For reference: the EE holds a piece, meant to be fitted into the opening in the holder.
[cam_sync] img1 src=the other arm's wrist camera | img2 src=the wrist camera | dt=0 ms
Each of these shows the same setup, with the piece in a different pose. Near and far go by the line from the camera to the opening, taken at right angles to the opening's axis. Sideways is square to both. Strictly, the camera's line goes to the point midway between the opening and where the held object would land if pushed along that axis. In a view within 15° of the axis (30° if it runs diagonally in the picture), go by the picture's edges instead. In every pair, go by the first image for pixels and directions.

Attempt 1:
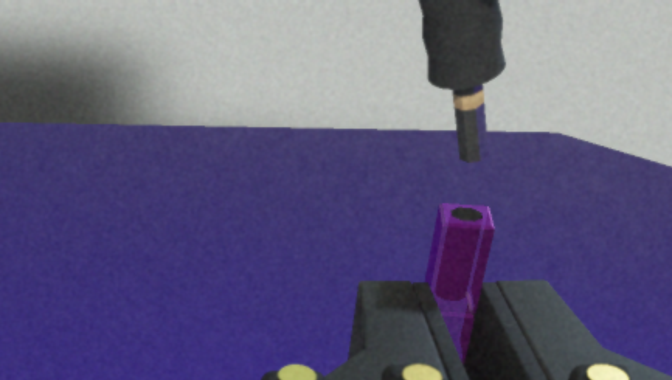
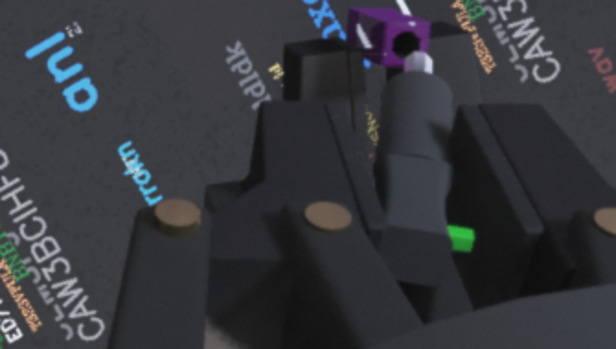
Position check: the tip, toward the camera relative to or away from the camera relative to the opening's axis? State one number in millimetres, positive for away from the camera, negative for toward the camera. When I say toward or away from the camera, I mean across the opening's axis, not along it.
-2

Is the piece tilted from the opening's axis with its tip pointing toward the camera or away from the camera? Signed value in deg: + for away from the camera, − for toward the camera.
17

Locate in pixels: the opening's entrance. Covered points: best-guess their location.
(466, 214)

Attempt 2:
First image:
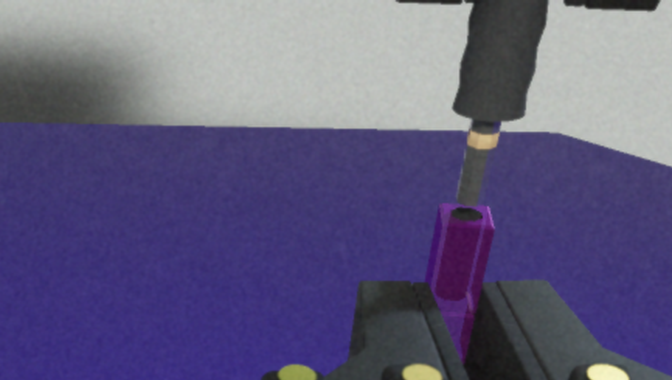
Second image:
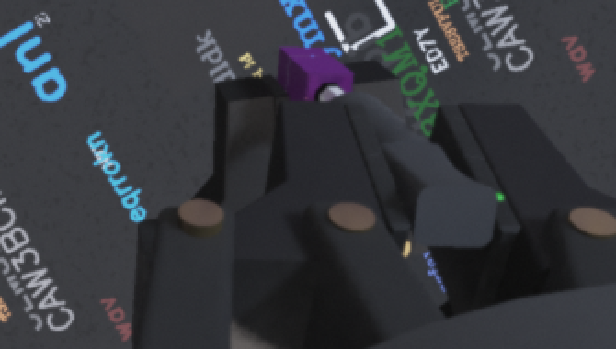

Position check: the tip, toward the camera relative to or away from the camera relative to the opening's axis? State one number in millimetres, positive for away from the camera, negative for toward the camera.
0

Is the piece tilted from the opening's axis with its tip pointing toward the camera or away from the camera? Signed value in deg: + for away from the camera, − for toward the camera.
0

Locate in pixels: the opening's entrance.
(466, 214)

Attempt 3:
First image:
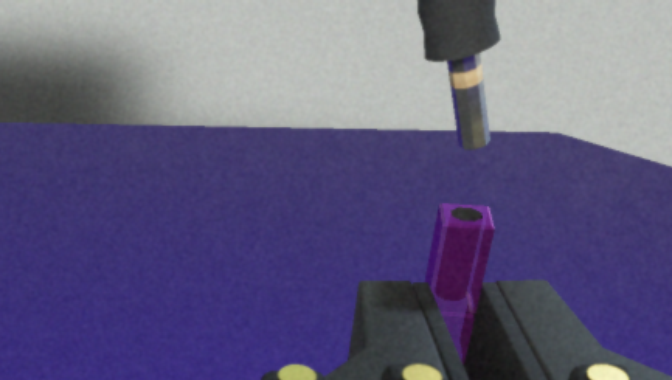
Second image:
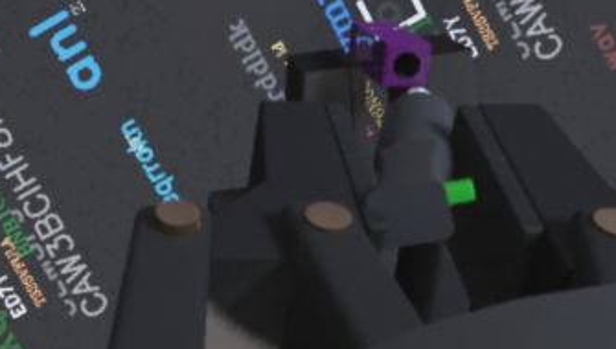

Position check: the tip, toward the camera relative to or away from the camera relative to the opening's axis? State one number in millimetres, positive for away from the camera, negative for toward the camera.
-3

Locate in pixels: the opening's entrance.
(466, 214)

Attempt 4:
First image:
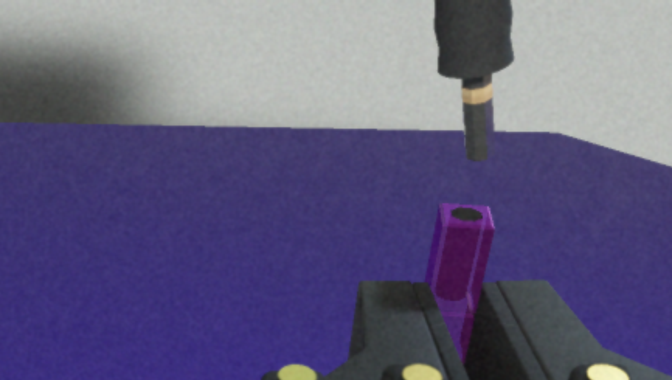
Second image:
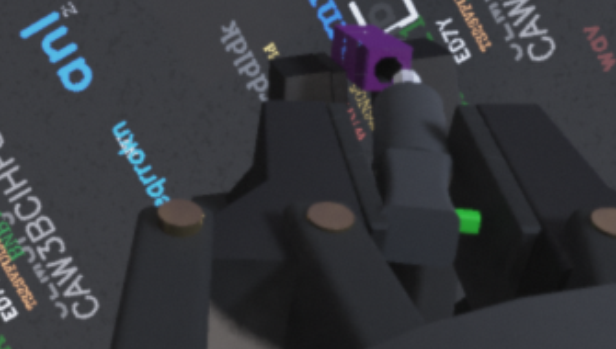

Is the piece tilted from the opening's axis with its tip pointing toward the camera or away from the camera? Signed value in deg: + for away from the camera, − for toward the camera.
8

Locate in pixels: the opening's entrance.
(466, 214)

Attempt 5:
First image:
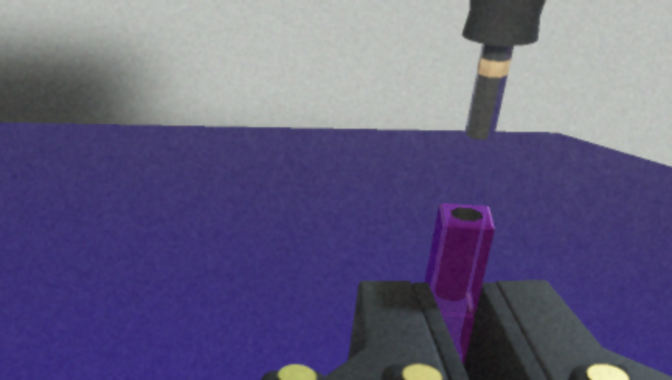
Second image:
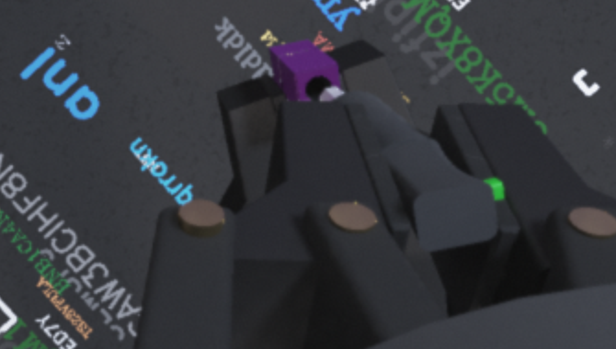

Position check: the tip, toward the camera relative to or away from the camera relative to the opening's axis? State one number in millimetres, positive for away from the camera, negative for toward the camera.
1

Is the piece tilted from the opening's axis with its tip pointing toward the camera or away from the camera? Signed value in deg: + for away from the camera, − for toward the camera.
0

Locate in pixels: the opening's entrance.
(466, 214)
